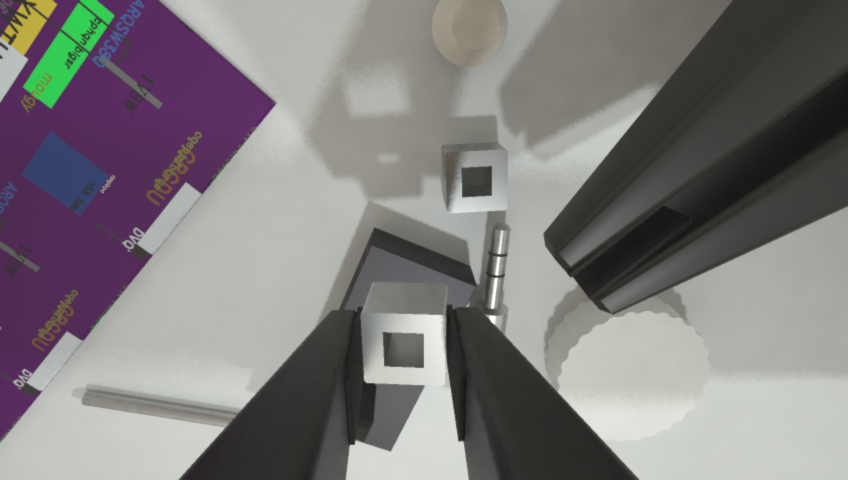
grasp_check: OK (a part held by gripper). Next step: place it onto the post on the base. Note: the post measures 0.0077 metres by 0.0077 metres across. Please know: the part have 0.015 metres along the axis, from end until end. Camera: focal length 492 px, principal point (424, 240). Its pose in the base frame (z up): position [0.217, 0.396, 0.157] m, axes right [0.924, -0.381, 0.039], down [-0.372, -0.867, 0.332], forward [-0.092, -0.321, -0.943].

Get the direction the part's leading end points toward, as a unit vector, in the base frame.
[0.12, 0.00, -0.99]
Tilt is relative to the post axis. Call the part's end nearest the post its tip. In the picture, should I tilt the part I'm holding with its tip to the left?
Yes
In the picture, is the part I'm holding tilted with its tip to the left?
No
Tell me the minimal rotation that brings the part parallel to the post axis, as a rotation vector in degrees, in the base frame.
[0, 7, 0]
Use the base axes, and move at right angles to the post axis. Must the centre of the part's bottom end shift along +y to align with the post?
No
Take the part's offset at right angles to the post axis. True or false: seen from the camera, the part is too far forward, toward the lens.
True
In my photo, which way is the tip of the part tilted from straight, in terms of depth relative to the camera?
Toward the camera
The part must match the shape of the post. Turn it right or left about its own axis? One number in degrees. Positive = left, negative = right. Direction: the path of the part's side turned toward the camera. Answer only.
-24
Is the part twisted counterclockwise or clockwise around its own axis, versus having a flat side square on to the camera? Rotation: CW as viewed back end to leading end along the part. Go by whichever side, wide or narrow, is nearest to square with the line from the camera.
Counterclockwise
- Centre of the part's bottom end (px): (410, 315)
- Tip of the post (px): (356, 432)
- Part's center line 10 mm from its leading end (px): (405, 338)
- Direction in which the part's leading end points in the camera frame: [0.07, -0.37, 0.92]
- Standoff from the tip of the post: 10 mm
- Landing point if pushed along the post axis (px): (409, 298)
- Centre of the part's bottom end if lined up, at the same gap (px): (352, 456)
